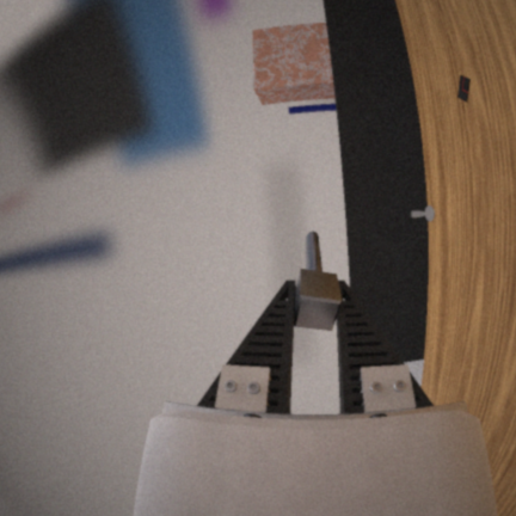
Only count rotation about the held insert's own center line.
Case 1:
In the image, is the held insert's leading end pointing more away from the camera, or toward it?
Away
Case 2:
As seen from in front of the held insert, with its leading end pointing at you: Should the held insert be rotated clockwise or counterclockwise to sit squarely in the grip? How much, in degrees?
12° clockwise
